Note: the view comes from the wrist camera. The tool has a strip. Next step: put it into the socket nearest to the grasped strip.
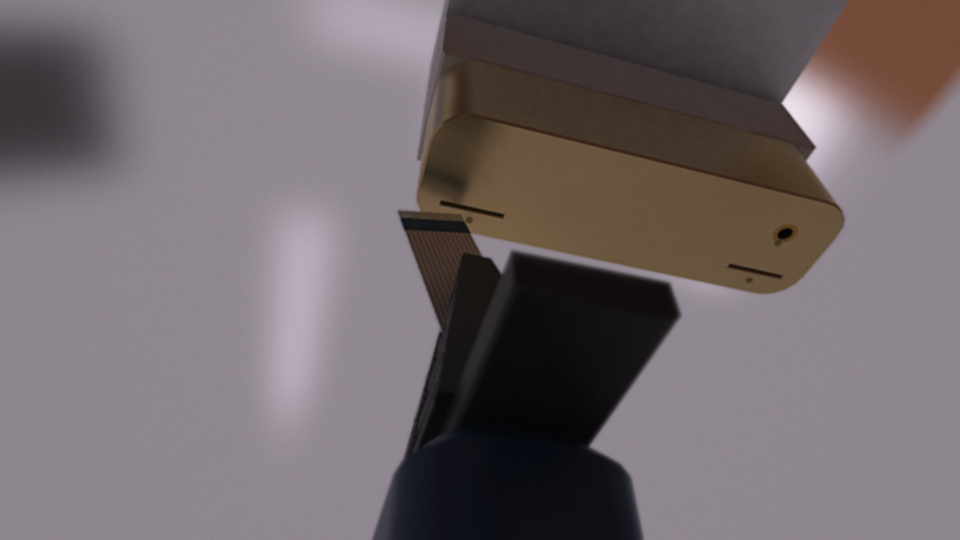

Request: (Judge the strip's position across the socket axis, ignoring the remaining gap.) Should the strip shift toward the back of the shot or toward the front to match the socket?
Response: Toward the back

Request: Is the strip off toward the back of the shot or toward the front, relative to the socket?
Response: Toward the front

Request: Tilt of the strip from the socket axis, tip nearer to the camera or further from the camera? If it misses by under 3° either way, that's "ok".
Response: Further

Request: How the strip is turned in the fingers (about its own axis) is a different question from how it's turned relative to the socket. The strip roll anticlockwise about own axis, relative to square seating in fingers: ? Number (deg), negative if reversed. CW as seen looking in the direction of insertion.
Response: -1.2

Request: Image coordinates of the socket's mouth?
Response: (472, 209)

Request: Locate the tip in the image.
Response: (429, 213)

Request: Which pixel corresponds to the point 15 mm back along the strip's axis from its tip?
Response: (442, 242)

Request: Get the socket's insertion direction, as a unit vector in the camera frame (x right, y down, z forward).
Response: [0.00, -0.67, 0.74]

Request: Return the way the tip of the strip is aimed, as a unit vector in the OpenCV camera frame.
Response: [-0.29, -0.57, 0.77]

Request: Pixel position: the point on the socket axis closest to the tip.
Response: (472, 220)

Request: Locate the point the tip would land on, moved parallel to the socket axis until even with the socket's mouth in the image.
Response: (430, 202)
